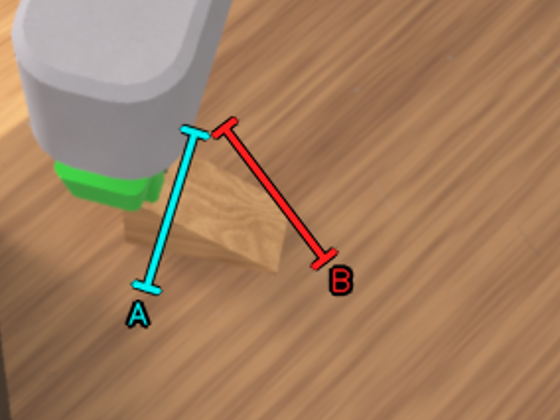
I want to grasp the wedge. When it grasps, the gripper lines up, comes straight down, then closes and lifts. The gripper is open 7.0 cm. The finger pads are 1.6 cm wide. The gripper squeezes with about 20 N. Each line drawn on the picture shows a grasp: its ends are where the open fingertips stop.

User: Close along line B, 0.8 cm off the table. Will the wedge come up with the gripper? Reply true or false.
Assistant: false
